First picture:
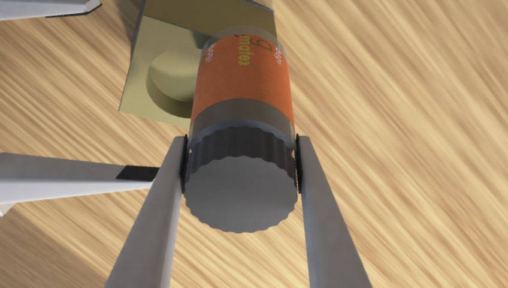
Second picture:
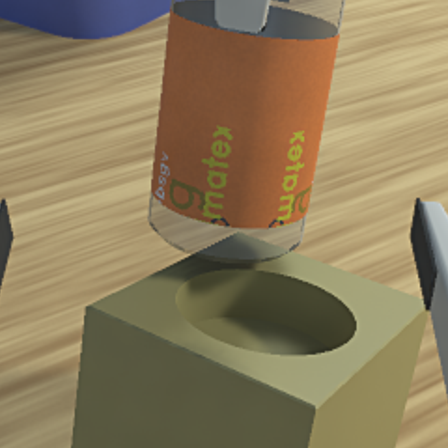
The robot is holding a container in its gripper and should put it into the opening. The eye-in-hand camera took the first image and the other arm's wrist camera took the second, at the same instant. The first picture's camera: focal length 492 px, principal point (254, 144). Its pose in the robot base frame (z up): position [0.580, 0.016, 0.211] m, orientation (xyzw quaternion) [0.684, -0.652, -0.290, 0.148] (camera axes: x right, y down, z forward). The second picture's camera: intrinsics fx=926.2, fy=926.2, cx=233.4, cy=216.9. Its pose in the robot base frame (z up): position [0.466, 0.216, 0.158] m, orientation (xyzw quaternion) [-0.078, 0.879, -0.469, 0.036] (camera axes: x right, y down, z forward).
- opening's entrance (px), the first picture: (189, 84)
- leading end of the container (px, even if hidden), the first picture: (243, 62)
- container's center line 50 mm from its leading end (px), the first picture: (241, 149)
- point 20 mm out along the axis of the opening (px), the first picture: (185, 115)
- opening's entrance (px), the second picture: (266, 308)
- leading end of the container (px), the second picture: (224, 232)
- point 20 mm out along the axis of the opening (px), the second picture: (283, 212)
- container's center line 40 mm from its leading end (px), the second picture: (251, 49)
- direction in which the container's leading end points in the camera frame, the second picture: [-0.14, 0.91, 0.39]
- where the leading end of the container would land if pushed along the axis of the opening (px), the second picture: (221, 252)
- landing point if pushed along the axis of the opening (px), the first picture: (243, 55)

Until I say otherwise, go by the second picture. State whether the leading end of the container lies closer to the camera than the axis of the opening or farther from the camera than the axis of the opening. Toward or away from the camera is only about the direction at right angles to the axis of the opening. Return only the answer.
farther

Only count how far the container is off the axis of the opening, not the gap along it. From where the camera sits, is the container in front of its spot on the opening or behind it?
behind

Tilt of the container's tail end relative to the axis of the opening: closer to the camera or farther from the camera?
closer

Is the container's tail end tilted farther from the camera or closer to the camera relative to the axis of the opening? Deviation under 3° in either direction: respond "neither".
neither

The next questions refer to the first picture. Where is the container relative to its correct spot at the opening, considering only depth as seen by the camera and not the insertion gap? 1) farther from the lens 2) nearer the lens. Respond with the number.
2

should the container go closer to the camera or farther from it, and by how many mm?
farther from the camera, 15.0 mm
